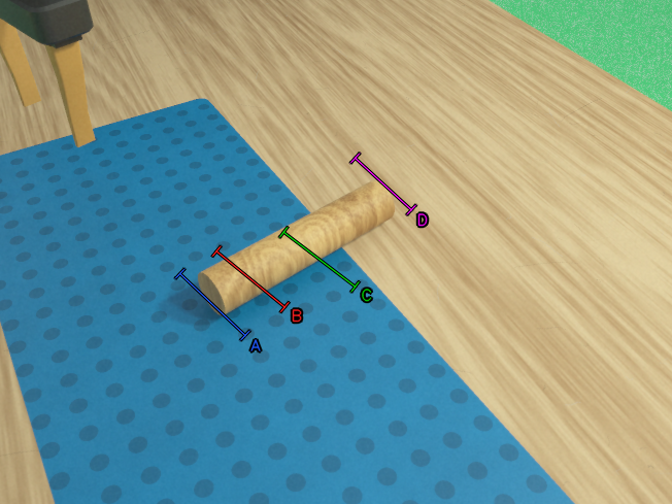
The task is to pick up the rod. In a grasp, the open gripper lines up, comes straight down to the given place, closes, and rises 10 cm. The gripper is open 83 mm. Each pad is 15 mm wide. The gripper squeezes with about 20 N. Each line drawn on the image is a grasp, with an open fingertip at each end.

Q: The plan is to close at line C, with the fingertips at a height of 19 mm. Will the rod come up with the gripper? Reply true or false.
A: true
